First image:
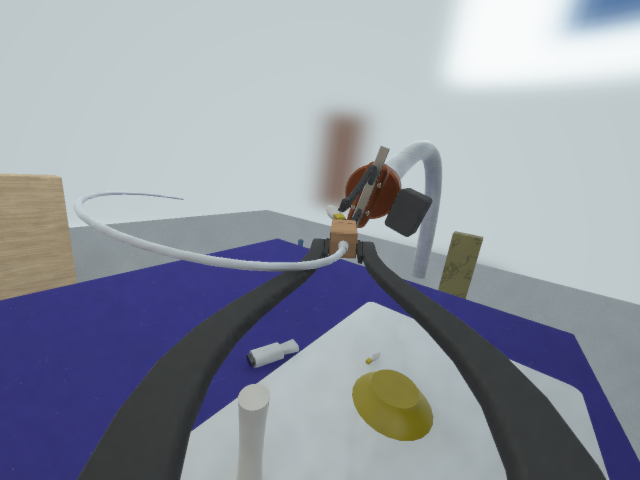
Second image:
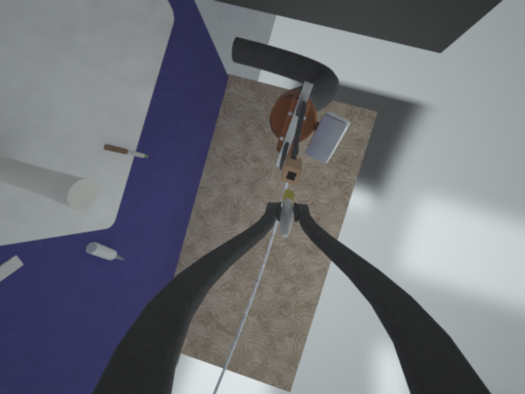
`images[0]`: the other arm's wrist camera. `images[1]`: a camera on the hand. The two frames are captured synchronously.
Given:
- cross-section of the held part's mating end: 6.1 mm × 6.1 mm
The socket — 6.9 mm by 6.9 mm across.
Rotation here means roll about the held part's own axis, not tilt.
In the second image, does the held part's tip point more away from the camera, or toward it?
Away
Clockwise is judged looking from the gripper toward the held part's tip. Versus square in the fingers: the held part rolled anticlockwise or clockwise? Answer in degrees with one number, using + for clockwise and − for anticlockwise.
15
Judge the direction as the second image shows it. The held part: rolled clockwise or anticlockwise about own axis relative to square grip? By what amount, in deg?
Clockwise, 15°
